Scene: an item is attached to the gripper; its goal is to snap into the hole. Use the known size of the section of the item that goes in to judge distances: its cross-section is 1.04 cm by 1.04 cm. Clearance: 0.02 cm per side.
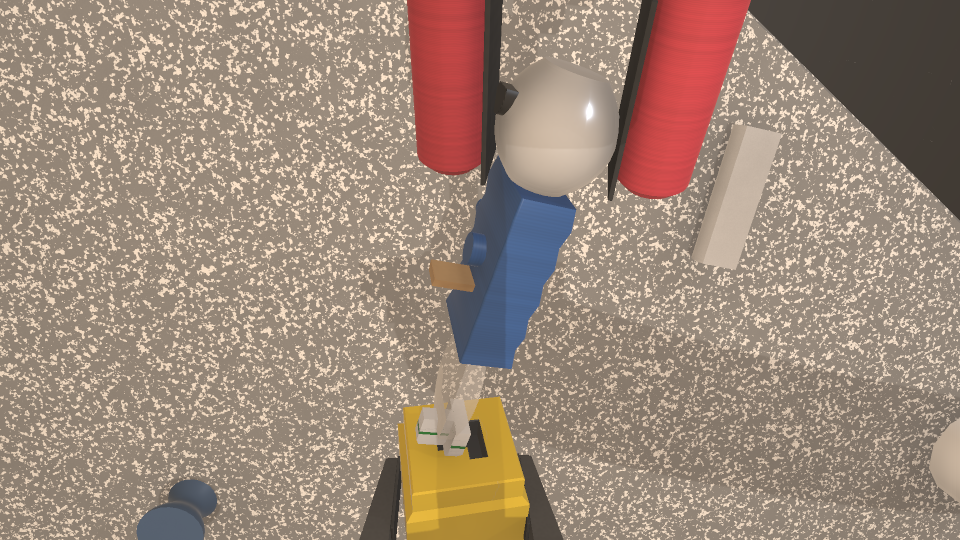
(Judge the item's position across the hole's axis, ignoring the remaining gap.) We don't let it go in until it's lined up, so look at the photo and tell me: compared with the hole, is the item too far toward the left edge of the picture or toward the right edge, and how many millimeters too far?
Toward the left edge, 6 mm
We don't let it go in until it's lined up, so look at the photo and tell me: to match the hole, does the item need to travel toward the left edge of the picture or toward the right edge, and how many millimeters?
Toward the right edge, 6 mm
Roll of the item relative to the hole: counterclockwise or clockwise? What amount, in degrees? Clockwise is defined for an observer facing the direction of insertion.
1° clockwise
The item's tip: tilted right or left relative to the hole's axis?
Left
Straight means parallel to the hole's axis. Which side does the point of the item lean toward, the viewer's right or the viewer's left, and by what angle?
The viewer's left, 15°
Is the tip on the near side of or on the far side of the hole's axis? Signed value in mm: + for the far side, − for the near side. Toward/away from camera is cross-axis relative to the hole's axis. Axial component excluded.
-1
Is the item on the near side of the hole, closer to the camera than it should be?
Yes
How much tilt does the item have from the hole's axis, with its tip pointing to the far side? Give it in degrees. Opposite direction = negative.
-3
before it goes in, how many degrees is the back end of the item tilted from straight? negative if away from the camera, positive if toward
-3°
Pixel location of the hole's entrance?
x=460, y=440
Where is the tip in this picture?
x=436, y=439
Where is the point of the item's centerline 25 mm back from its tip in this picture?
x=466, y=359
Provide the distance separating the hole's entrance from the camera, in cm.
13.5 cm
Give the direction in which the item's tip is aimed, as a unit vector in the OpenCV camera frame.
[-0.30, 0.83, 0.48]
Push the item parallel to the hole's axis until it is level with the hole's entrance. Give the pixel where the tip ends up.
x=436, y=443
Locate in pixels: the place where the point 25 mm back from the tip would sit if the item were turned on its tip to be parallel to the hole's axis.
x=436, y=360
